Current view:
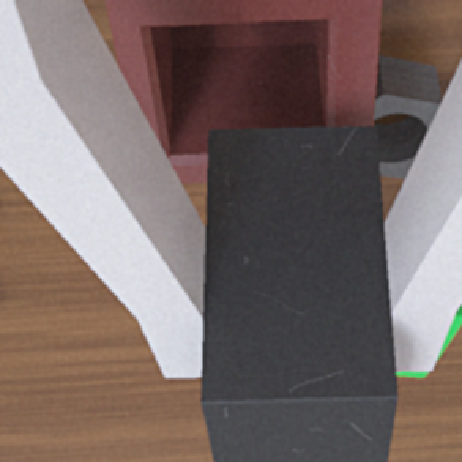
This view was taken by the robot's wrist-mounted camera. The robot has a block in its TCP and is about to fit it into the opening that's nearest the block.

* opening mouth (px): (244, 97)
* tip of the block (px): (293, 181)
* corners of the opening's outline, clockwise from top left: (149, 32), (329, 25), (327, 153), (170, 160)
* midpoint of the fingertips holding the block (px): (297, 330)
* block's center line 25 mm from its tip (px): (296, 283)
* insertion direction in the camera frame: [-0.06, -0.85, 0.52]
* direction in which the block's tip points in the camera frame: [-0.03, -0.87, 0.49]
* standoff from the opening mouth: 12.0 mm
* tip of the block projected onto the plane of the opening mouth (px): (290, 139)
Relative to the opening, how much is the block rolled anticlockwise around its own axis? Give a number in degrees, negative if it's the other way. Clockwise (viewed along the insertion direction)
0.3
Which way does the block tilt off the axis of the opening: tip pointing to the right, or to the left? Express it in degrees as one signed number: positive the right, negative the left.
1.9
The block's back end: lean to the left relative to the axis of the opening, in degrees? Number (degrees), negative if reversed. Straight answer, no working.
1.9
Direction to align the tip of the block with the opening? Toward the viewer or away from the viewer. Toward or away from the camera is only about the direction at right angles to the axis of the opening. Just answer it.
toward
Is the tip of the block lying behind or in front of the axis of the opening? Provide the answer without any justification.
behind
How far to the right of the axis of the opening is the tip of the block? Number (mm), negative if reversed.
8.9
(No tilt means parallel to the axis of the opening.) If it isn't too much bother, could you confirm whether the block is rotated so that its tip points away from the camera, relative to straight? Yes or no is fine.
No
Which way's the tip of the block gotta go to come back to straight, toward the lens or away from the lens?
Away
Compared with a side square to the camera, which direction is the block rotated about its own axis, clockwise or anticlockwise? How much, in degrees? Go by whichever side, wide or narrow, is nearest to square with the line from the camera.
0.0°
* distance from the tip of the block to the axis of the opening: 14.9 mm
